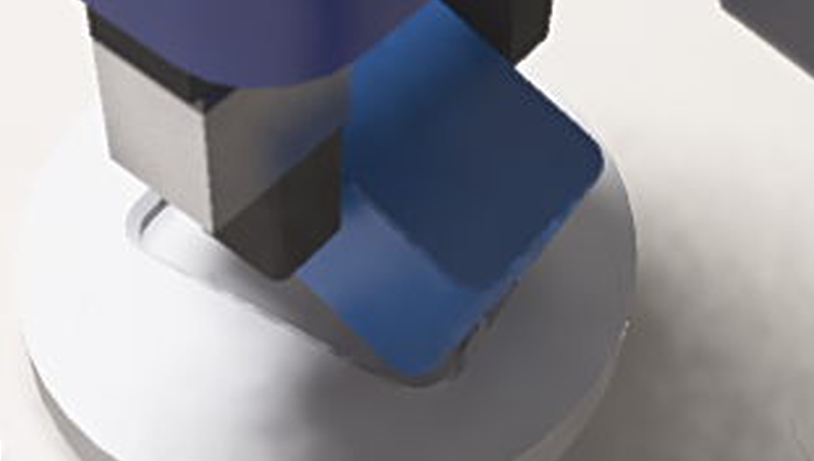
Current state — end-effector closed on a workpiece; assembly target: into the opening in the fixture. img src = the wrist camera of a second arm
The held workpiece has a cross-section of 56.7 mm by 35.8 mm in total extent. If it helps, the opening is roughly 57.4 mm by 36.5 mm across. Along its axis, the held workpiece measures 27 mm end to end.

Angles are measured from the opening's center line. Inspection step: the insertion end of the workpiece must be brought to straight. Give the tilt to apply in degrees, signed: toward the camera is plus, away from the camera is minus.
8°
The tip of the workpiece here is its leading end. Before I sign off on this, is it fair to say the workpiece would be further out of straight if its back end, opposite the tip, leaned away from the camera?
No
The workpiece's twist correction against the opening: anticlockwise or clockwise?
The twist correction is anticlockwise.
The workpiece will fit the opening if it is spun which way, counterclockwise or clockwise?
counterclockwise
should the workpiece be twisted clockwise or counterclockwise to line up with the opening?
counterclockwise
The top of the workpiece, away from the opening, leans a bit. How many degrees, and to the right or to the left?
16° to the right
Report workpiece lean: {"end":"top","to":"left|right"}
{"end":"top","to":"right"}
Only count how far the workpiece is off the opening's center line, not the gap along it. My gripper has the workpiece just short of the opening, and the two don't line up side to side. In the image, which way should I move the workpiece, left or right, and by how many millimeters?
Left, 2.6 mm
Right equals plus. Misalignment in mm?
2.6 mm
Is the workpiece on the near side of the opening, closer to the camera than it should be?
Yes
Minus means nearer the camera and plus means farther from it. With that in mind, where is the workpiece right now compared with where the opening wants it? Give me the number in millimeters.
-1.6 mm
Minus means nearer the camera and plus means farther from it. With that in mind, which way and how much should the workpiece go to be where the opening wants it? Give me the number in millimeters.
+1.6 mm
